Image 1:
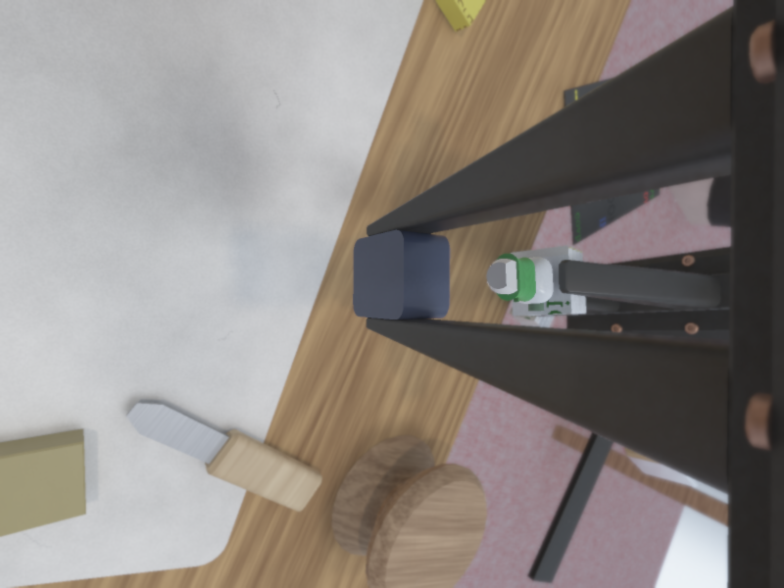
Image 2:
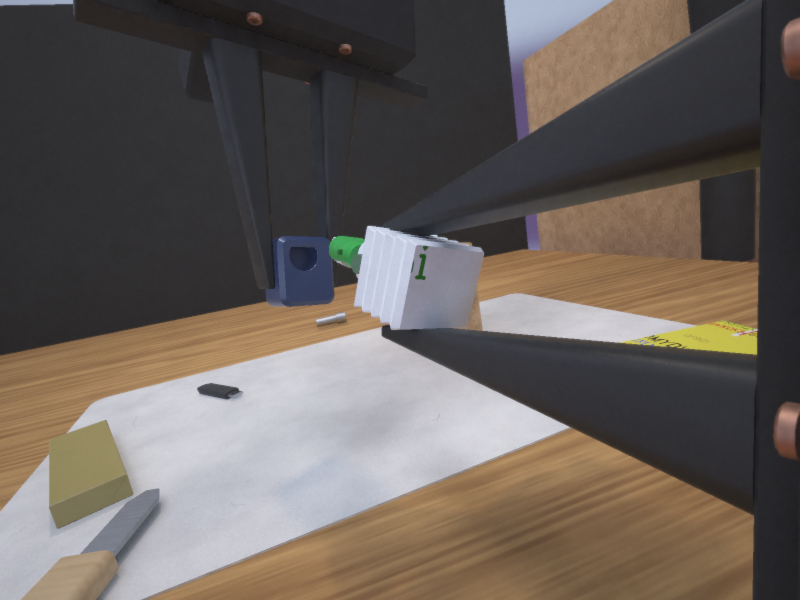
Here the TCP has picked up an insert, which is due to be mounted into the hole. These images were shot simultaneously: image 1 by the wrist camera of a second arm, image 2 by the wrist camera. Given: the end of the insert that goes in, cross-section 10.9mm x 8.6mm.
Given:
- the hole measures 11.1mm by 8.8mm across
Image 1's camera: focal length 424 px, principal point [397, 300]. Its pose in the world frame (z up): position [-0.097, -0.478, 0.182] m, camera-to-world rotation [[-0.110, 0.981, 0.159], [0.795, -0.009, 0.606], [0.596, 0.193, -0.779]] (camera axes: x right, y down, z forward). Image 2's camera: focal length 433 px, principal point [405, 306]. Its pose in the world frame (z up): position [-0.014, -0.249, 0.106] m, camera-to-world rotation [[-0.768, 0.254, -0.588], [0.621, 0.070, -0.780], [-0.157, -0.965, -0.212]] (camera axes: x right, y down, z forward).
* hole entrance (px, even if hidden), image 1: [436, 283]
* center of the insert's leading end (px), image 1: [498, 275]
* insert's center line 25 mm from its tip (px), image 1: [530, 280]
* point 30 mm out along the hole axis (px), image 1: [510, 285]
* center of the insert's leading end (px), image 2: [341, 245]
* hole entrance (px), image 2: [304, 255]
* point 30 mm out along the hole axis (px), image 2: [344, 247]
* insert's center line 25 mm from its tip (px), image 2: [381, 263]
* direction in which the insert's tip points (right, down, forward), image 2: [-0.58, -0.30, 0.76]
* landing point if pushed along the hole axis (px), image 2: [310, 252]
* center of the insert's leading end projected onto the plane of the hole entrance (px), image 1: [439, 272]
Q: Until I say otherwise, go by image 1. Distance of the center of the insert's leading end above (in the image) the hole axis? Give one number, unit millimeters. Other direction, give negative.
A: 3.0
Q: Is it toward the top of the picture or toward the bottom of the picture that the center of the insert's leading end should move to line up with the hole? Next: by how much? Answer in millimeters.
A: 3.0 mm down
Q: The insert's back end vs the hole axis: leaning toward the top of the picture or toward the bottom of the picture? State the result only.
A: down
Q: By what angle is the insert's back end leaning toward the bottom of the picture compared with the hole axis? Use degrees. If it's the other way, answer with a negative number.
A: 2.3
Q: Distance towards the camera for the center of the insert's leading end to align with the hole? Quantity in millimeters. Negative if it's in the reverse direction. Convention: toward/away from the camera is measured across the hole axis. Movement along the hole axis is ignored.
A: -1.2
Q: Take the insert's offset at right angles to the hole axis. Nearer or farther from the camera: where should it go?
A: farther
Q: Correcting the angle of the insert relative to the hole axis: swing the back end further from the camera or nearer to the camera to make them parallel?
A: nearer
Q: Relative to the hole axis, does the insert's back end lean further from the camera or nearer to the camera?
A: further
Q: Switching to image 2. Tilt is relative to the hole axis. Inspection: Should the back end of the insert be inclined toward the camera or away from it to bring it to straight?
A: The back end should be inclined 4.6° away from the camera.
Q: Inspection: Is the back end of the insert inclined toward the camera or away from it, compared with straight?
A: The back end is inclined 4.6° toward the camera.
